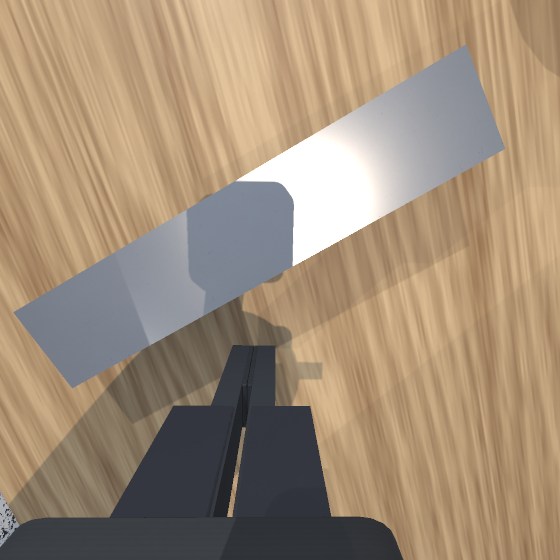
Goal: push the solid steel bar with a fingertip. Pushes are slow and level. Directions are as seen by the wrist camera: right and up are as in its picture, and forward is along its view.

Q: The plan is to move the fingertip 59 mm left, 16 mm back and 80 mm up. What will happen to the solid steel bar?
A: It slides, and turns clockwise by about 40° (seen from above).
